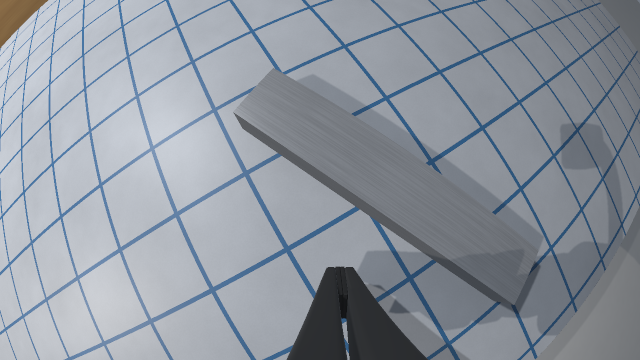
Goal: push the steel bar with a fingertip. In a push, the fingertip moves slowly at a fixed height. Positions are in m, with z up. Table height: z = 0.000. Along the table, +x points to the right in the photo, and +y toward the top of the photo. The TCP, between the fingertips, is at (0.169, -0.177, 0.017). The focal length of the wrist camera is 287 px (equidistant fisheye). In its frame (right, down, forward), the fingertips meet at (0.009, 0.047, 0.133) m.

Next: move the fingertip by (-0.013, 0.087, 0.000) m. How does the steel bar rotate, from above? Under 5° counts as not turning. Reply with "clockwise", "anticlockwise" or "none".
clockwise

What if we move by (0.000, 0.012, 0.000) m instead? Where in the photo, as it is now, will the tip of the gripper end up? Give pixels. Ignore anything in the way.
(339, 254)

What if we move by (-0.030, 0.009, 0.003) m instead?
(276, 259)

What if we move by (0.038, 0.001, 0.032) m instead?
(440, 276)

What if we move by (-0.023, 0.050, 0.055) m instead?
(280, 134)

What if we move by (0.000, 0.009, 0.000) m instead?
(339, 260)
